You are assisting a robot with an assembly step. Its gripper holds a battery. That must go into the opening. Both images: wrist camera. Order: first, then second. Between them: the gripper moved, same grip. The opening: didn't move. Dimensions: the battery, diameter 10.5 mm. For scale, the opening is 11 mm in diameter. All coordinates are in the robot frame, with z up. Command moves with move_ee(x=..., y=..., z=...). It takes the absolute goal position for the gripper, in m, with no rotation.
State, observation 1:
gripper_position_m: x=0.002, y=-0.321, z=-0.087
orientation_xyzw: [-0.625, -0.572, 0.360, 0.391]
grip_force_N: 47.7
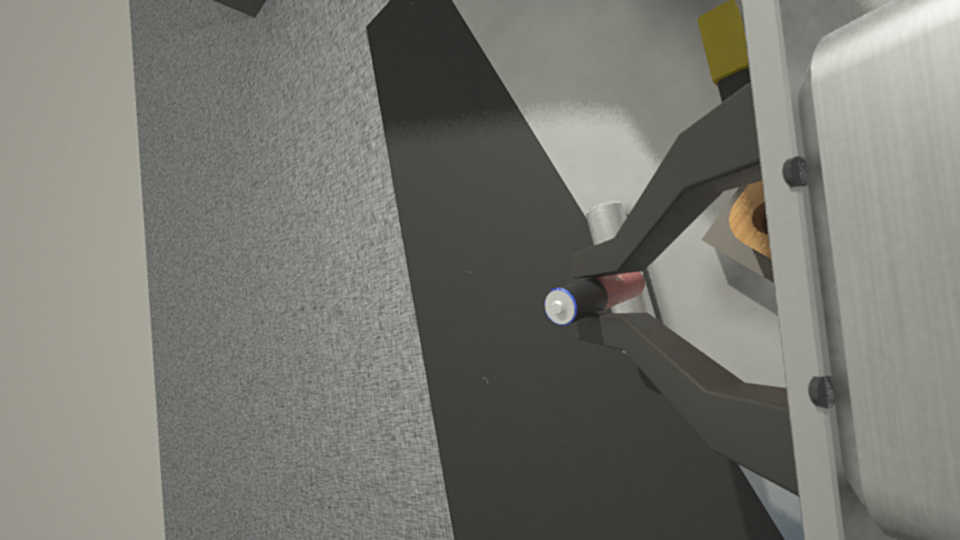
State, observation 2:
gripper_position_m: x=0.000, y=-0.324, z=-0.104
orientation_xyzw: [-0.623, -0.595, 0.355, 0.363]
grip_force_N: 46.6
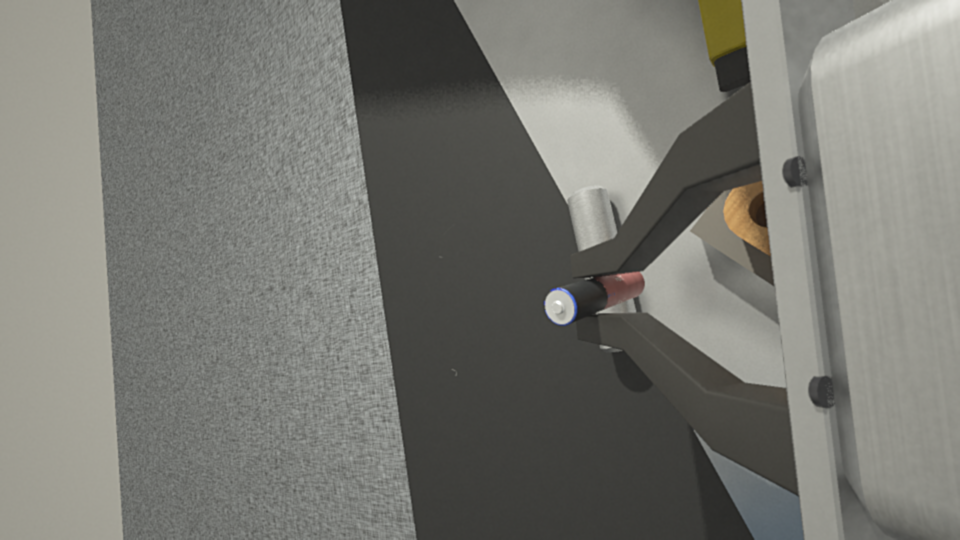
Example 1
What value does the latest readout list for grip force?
46.6 N
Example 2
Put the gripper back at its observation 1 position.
move_ee(x=0.002, y=-0.321, z=-0.087)
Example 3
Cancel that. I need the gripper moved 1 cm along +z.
move_ee(x=0.000, y=-0.324, z=-0.094)
